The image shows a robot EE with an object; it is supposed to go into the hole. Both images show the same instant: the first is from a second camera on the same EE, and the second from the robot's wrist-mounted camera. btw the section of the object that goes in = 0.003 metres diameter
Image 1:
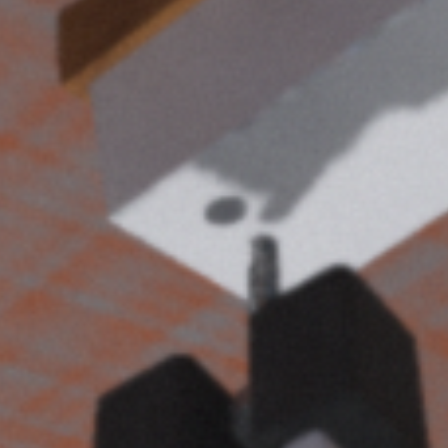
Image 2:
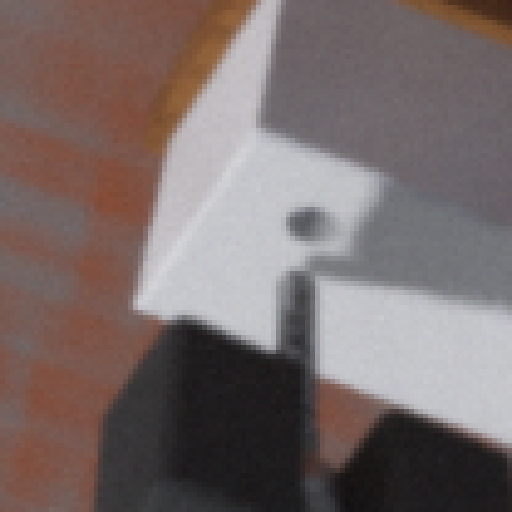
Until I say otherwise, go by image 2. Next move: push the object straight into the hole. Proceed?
Not yet. Tilt the object's rear end 6 degrees left and 15 degrees farther from the camera, pivoting on its leading end. Move the object 1 mm right and 4 mm closer to the camera. Then guide it straight in.
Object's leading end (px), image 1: (263,245)
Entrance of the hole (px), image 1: (226,210)
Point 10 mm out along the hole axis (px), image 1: (245,300)
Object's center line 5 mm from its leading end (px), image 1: (263,281)
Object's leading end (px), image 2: (295,284)
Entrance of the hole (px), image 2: (314,226)
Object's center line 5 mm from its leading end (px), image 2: (296,329)
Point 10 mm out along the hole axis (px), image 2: (296,341)
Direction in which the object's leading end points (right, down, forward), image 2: [0.00, -0.50, 0.86]
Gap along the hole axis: 2 mm
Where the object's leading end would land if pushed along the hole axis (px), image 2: (300,257)
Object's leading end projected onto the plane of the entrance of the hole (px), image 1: (258,224)
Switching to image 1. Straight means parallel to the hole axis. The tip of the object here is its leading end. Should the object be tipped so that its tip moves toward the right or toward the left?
Its tip should move toward the left.
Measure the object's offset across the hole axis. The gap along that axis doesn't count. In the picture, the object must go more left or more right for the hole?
More left
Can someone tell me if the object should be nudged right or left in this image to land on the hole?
It should be nudged left.
